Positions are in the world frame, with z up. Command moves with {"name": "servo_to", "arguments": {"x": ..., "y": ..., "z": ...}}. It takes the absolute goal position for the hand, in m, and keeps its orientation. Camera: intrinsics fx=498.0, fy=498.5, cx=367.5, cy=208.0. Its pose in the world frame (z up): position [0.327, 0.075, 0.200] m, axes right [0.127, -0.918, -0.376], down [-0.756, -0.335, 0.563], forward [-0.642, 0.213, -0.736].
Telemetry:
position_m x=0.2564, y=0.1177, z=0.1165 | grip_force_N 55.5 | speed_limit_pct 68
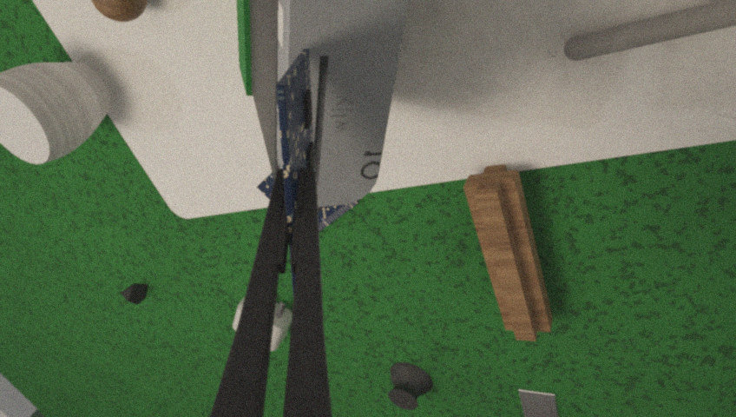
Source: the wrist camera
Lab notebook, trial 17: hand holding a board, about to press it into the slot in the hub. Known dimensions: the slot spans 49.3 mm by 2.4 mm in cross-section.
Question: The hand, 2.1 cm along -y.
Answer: {"name": "servo_to", "arguments": {"x": 0.2564, "y": 0.0967, "z": 0.1165}}
